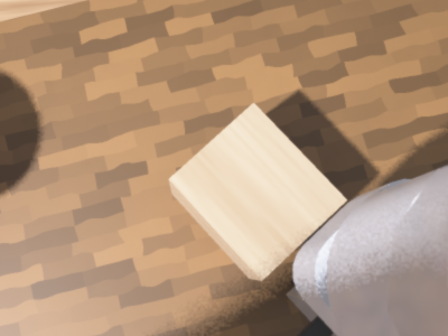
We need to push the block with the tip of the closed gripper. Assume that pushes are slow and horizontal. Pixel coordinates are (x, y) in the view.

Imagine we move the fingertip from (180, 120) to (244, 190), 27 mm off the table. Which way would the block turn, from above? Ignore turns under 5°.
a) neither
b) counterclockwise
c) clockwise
a
